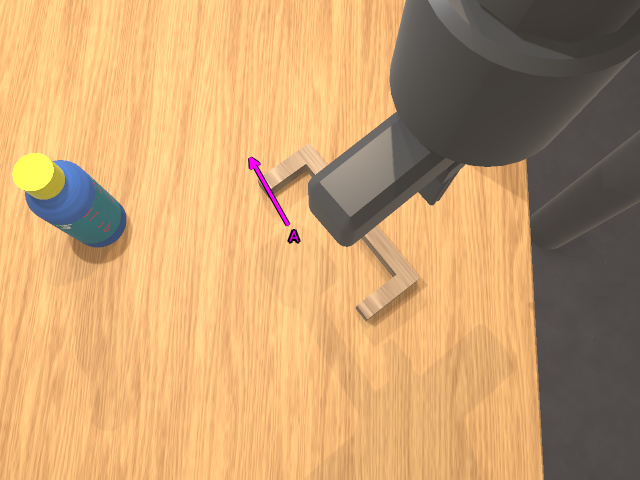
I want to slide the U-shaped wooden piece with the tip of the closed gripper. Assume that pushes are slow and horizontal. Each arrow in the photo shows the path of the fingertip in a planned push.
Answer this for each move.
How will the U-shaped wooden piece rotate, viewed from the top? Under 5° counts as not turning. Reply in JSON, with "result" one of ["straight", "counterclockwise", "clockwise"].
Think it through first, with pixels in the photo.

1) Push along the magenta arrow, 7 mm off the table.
Center of mass: (346, 222)
Path: (287, 224) to (250, 159)
Looking along the push, its line passes 47 mm left of the center of mass.
Pushing on the left turns it clockwise.
Answer: {"result": "clockwise"}
